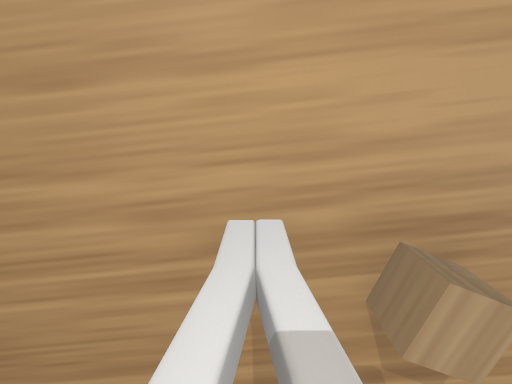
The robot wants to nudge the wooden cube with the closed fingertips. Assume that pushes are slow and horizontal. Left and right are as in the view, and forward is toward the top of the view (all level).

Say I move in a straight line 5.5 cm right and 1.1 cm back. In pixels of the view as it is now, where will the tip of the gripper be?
[420, 268]

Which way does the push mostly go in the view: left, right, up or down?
right

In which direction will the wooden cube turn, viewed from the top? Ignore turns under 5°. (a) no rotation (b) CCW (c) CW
c
